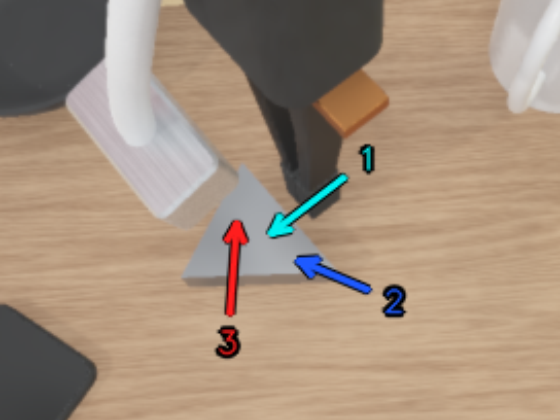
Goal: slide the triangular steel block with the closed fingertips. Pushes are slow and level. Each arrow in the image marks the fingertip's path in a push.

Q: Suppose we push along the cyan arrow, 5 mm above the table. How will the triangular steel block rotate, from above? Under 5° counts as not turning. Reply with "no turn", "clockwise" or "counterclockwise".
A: no turn
